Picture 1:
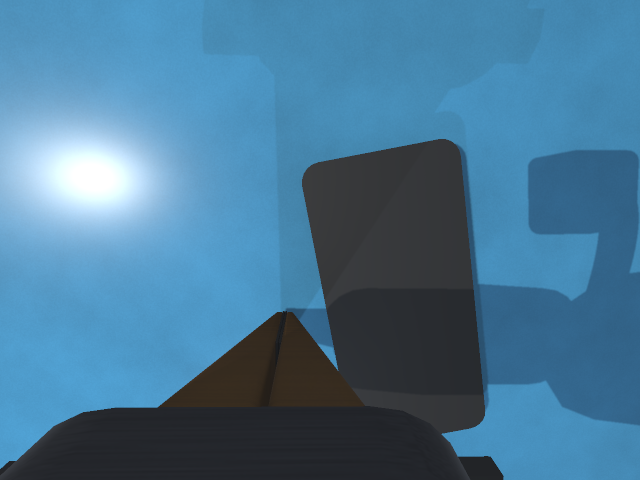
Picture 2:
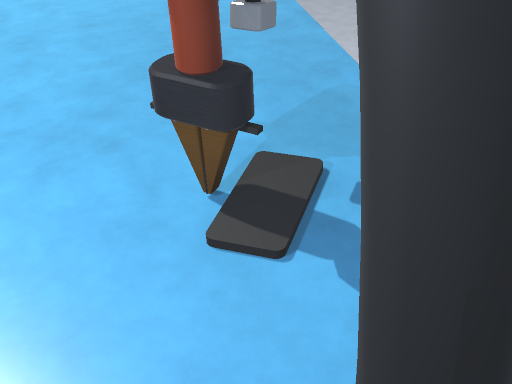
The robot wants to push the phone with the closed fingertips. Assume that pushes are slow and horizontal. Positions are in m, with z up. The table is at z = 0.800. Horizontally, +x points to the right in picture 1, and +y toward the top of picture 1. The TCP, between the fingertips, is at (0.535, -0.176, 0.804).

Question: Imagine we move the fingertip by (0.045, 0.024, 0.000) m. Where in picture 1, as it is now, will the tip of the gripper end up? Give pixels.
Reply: (375, 278)

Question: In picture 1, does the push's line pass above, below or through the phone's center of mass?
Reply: Above it

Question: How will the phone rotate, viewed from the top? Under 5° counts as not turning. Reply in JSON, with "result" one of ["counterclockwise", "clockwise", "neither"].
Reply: {"result": "clockwise"}

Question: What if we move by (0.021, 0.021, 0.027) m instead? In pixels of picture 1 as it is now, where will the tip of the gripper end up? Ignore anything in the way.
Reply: (331, 306)
